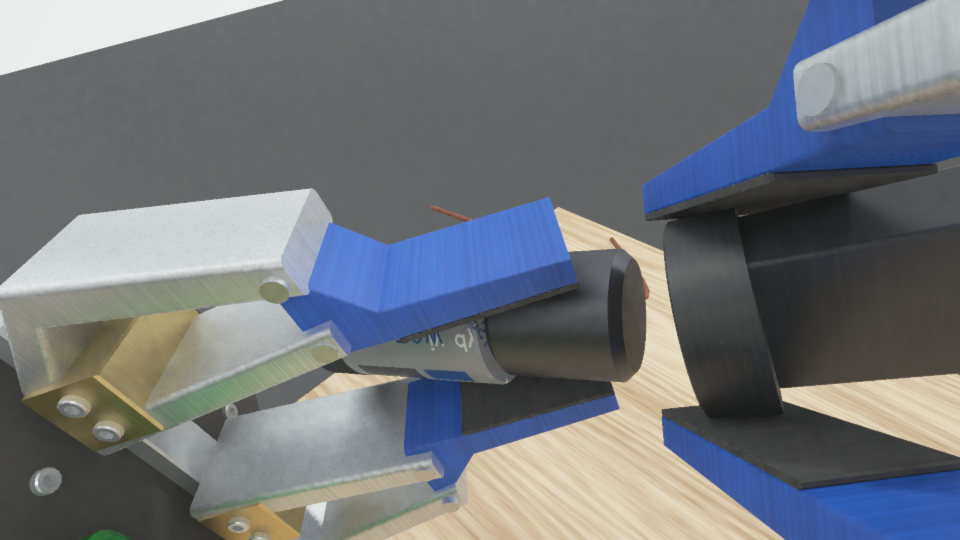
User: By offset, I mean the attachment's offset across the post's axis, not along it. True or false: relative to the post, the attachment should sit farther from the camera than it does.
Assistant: True

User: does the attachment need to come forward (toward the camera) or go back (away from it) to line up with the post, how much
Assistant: back, 5.5 mm

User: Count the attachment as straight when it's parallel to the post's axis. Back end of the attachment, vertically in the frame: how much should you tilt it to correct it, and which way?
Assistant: 10°, down

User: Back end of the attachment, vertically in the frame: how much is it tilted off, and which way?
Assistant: 10°, up

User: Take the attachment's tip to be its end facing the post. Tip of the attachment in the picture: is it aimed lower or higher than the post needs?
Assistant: lower
